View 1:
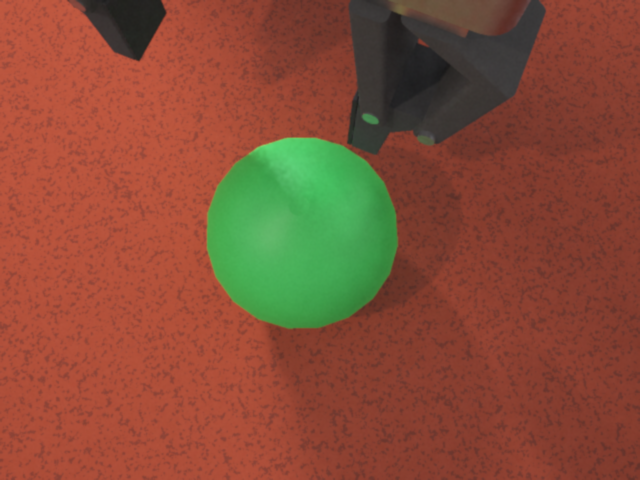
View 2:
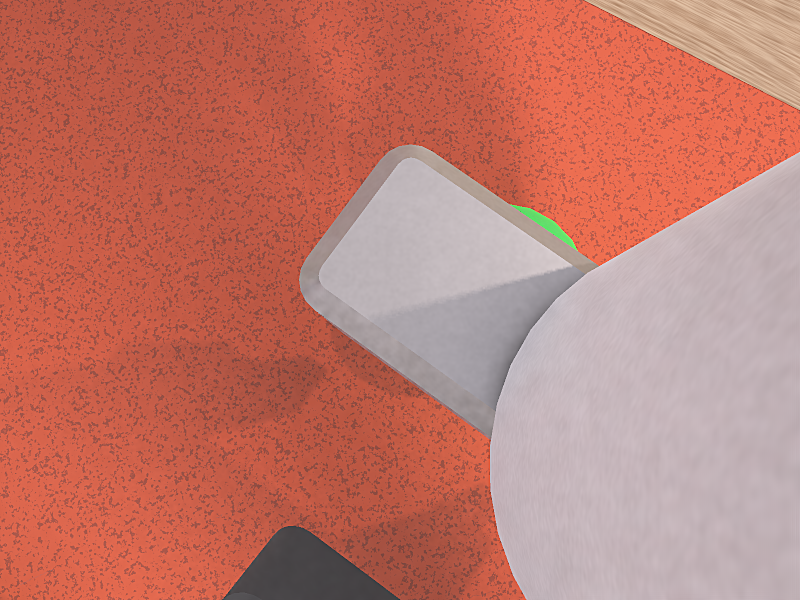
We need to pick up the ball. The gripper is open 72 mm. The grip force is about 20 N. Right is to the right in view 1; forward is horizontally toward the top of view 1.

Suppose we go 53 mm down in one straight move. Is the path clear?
No
